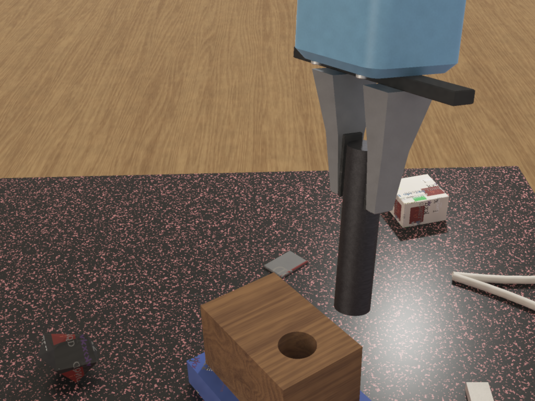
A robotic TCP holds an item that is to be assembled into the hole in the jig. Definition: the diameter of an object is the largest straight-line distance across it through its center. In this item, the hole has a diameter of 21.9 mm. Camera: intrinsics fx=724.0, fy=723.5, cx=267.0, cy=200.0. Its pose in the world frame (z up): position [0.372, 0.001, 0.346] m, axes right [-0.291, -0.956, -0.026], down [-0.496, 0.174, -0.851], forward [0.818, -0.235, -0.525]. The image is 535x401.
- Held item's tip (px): (352, 306)
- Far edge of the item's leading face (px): (351, 298)
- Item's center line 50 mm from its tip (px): (360, 217)
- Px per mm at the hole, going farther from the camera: 1.3
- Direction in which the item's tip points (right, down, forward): [-0.04, 0.94, 0.35]
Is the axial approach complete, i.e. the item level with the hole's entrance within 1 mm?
No
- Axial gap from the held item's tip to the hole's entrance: 36 mm
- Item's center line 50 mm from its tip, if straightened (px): (355, 226)
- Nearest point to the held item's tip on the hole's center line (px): (297, 294)
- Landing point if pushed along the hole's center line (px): (349, 358)
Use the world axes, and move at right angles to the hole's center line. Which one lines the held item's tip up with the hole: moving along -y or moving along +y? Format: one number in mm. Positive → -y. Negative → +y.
-23
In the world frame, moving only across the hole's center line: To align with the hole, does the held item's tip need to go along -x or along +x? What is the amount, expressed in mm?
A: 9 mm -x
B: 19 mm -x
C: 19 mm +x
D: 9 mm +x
C
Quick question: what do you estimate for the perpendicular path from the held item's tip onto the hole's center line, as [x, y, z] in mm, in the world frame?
[18.9, 23.4, 0.0]
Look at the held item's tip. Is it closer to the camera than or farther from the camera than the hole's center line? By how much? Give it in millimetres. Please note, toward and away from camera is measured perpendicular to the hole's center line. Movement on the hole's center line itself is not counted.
Closer, 9 mm
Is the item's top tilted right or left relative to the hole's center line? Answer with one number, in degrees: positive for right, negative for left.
2.9
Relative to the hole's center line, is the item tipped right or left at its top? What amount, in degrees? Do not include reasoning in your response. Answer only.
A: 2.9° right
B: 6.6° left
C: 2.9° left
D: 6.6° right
A
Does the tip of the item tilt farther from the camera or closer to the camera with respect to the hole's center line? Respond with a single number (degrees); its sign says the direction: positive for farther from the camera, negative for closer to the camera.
-11.3
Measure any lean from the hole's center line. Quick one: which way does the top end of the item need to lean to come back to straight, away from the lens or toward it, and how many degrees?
Toward the lens, 11.3°
